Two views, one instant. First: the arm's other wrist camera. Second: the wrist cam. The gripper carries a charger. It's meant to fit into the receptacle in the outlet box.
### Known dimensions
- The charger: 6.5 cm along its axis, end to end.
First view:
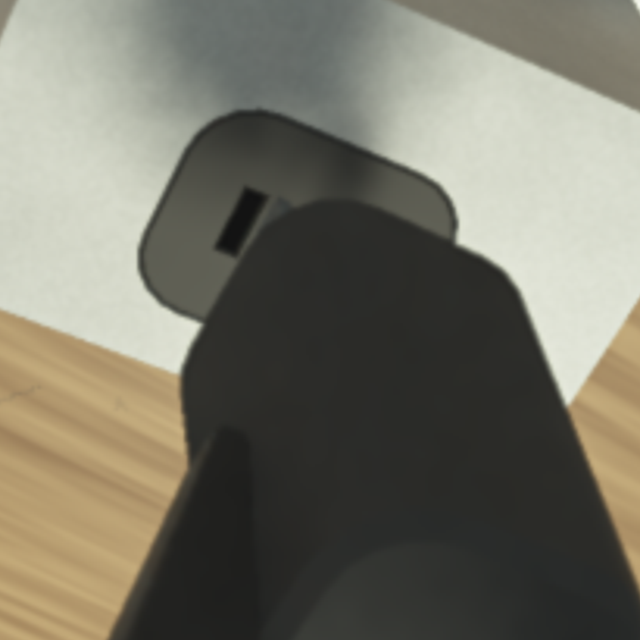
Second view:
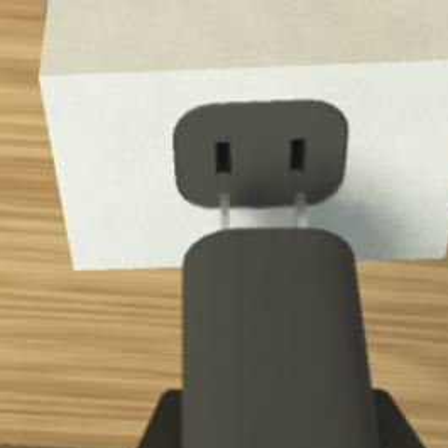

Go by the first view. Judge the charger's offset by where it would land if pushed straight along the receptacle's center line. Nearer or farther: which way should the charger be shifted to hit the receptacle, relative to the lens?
Farther
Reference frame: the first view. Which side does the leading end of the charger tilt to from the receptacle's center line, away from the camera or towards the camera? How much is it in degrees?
0°
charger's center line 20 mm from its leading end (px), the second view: [266, 292]
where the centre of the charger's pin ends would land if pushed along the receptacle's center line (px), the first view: [316, 213]
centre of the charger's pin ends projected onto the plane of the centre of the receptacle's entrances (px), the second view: [259, 175]
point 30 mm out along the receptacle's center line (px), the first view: [335, 408]
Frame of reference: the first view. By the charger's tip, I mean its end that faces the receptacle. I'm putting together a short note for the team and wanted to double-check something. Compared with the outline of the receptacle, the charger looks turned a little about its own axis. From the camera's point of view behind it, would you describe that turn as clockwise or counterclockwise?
Clockwise
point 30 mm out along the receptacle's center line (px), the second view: [268, 286]
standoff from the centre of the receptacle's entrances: 8 mm
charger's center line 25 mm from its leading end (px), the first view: [361, 390]
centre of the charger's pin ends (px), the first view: [326, 250]
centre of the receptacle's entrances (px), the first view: [298, 245]
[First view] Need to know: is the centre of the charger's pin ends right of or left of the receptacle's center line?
right
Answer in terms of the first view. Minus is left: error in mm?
3 mm
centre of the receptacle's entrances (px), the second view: [260, 157]
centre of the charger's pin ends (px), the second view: [261, 205]
